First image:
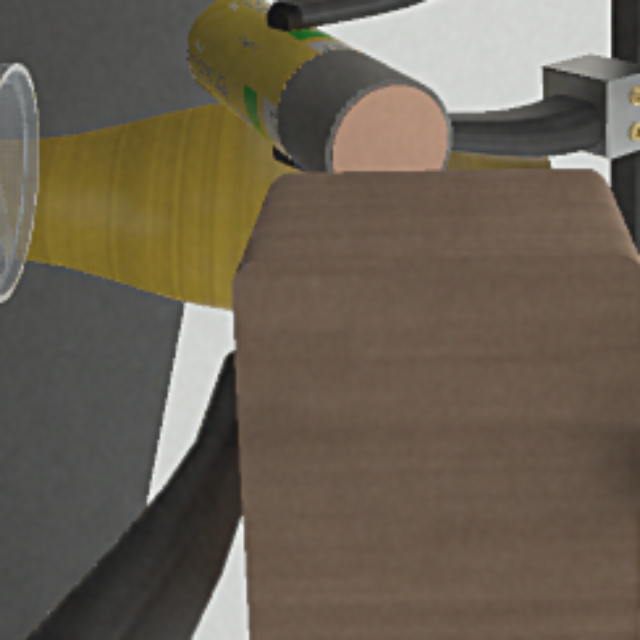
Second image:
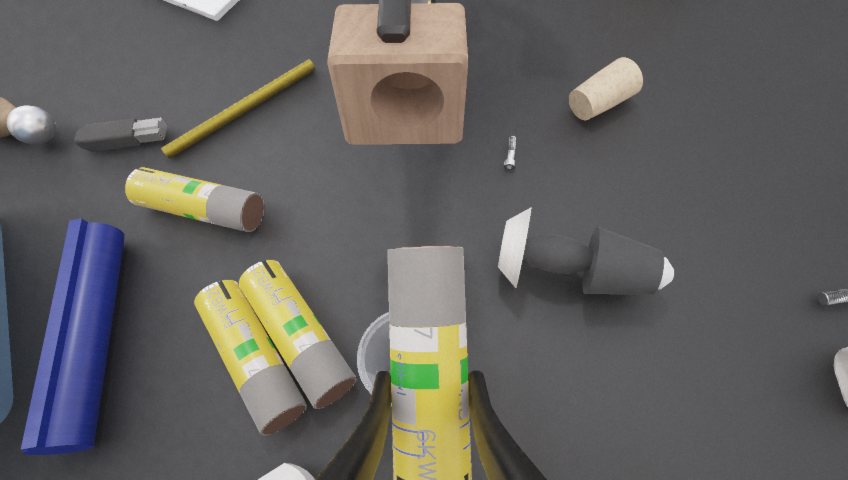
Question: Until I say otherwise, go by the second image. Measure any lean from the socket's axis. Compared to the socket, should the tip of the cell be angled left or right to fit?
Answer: Right.

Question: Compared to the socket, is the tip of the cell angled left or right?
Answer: Left.

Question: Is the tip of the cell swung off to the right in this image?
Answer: No.

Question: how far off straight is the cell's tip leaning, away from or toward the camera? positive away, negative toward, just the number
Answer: -27°

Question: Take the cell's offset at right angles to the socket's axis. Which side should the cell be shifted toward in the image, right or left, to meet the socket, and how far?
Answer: Left, 5.9 mm

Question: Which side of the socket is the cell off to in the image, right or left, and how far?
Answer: Right, 5.9 mm

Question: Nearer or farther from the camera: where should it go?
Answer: nearer

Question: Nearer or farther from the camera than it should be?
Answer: farther
